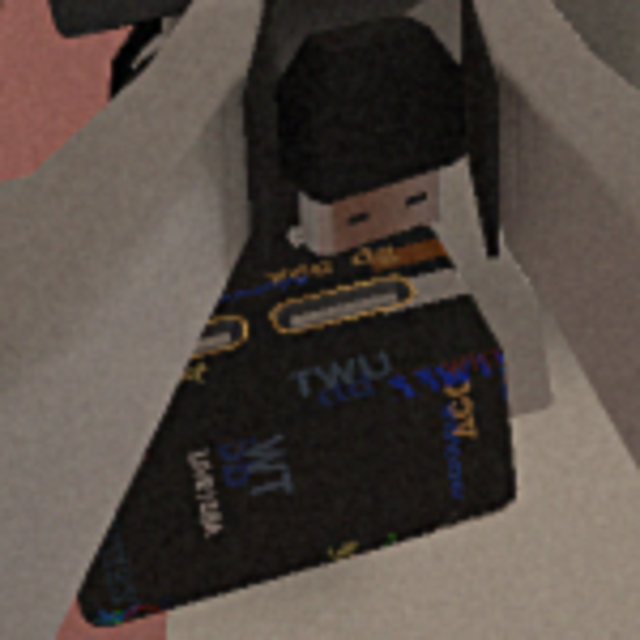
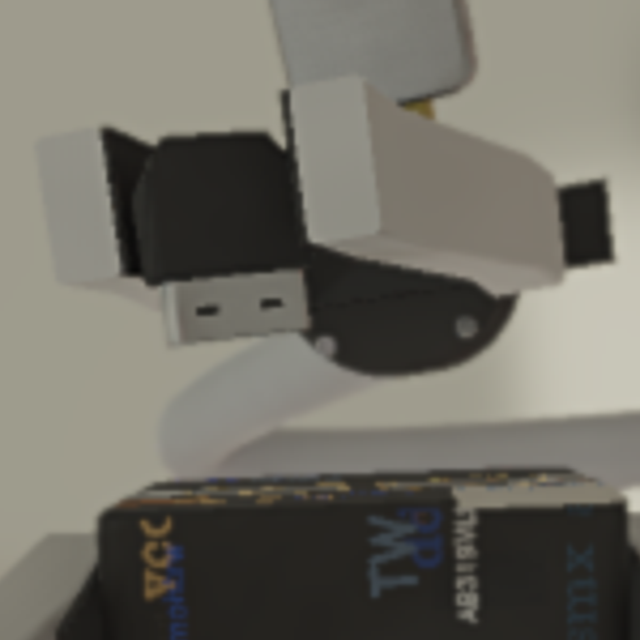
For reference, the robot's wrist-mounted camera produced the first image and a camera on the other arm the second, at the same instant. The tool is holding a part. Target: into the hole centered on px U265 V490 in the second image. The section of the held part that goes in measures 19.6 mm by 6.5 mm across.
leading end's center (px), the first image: (374, 226)
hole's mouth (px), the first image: (343, 303)
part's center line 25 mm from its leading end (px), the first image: (369, 43)
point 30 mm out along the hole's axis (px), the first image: (315, 115)
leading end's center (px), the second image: (238, 338)
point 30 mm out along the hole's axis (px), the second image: (253, 247)
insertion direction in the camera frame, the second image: [0.04, 0.99, 0.12]
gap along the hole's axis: 19.5 mm
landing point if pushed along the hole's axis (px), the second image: (245, 481)
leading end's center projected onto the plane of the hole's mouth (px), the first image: (392, 353)
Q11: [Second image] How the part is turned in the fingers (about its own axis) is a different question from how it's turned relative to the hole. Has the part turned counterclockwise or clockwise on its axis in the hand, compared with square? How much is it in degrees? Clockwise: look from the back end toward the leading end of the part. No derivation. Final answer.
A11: counterclockwise, 31°
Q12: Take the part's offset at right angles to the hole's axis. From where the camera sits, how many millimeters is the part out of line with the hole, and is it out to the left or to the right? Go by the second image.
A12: 2.5 mm, to the left
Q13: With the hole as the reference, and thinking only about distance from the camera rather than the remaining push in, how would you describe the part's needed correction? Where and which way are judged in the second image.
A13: Closer to the camera
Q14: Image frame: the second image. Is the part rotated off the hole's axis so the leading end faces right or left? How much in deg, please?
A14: right, 5°
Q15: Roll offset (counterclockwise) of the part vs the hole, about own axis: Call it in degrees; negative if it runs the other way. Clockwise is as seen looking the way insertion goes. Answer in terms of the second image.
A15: +18
